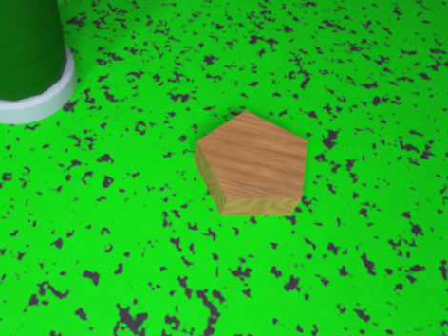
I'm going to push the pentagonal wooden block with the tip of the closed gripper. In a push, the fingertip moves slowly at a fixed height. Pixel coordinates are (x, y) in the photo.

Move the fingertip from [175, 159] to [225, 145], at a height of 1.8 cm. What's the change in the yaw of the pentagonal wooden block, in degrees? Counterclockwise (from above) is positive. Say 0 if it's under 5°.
-21
